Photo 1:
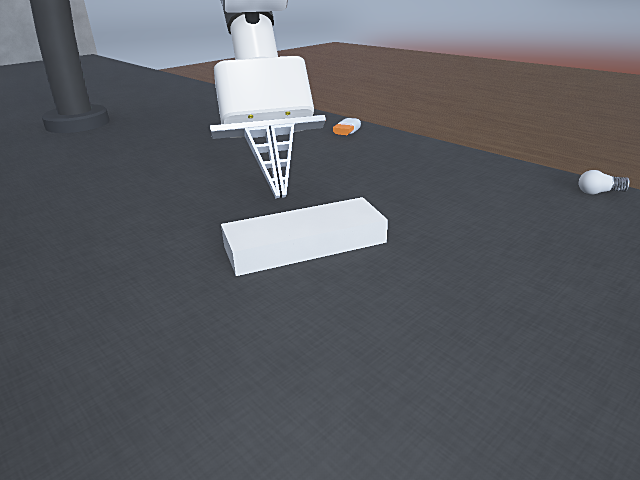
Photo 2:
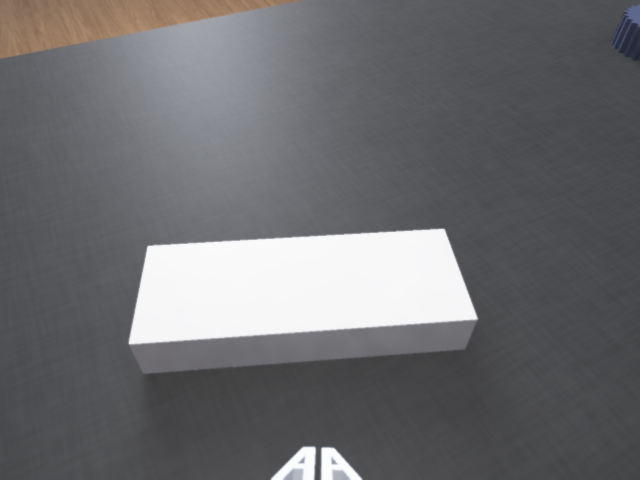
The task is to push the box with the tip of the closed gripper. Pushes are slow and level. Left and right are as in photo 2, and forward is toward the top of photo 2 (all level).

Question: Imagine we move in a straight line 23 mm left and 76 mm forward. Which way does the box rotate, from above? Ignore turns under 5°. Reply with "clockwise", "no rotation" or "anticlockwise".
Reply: clockwise

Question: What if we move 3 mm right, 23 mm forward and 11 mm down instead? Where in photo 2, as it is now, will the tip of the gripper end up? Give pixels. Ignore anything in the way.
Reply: (327, 404)

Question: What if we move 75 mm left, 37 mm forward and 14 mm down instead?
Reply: (116, 369)

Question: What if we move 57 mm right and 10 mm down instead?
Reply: (495, 472)
